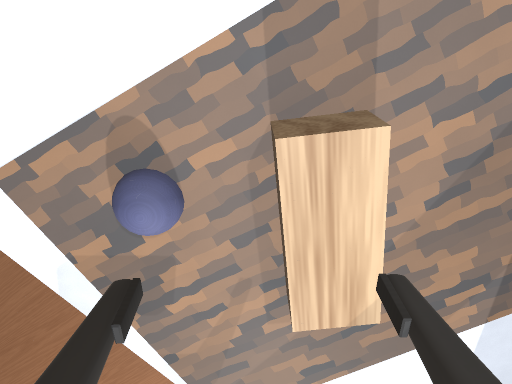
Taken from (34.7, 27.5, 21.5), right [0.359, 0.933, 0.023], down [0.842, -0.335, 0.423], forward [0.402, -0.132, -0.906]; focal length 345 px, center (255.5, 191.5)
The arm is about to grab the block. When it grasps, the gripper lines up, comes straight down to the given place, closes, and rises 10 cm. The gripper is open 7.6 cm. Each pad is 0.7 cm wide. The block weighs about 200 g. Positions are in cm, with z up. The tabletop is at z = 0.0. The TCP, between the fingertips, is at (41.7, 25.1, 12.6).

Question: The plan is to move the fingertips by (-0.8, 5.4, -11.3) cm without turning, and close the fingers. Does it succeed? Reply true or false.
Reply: false
